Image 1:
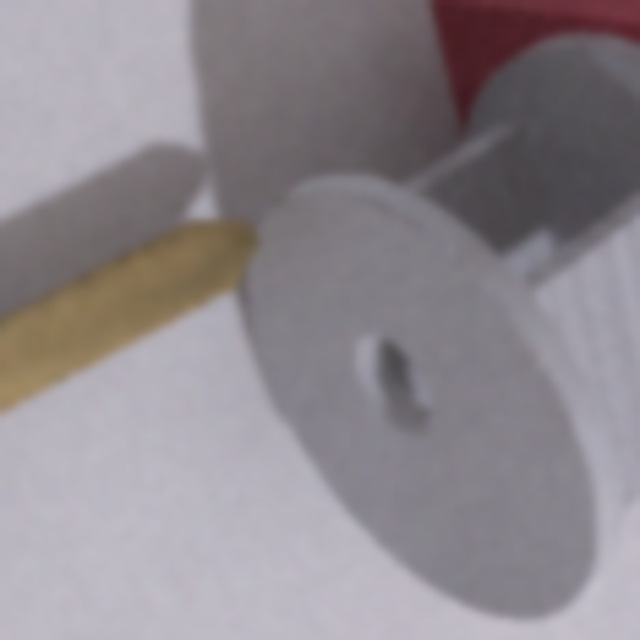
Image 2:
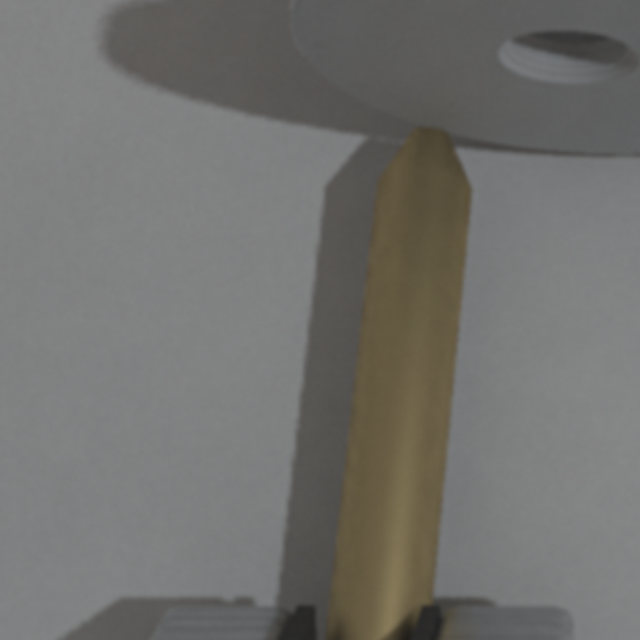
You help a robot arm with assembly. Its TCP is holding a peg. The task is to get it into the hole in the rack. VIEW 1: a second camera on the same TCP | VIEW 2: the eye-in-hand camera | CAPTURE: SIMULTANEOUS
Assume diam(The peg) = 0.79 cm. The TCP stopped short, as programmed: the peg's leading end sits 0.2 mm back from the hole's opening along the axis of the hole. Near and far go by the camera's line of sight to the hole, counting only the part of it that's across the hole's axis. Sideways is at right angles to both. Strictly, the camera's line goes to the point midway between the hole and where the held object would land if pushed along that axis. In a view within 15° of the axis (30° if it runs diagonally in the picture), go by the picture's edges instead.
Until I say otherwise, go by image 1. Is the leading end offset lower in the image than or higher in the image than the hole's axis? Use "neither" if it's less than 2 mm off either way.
Higher

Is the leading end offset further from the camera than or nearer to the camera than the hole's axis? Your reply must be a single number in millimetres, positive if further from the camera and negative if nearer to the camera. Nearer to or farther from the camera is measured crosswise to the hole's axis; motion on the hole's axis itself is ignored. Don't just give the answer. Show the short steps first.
Image 1: leading end at [249, 234], hole at [394, 386]
Image 2: leading end at [430, 132], hole at [568, 58]
Let g be the gap along the axis, d the offset away from image 1's camera, and s the offset downward in image 1
s ≈ -19.4 mm
In image 1 it looks 3.2 mm out along the axis: 0.87 g + 0.49 d + 0.03 s = 3.2
In image 2 it looks -11.3 mm across the axis (right is positive): 0.59 d + 0.81 s = -11.3
Solving: g = 0.1 mm, d = 7.5 mm
Answer: 7.5

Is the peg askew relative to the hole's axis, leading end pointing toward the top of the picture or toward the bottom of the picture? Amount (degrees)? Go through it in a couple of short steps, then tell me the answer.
Leading end at [249, 234]
20 mm back along its center line: [79, 324]
If it were straight, that would be at [83, 332]
The difference has a component of 8.1 px toward the top of the picture
At about 10.91 px/mm, that's 8.1 / 10.91 = 0.7 mm
Its tail end leans asin(0.7 / 20) = 2° that way, so its leading end points toward the bottom of the picture
Answer: Down, 2 degrees
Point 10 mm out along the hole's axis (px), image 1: [313, 440]
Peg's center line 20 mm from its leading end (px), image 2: [406, 366]
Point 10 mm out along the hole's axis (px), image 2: [563, 181]
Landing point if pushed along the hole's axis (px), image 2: [430, 130]
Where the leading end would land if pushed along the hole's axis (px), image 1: [251, 233]

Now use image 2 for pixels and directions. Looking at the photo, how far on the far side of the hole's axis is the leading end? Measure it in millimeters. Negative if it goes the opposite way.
17.9

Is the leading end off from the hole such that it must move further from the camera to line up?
No
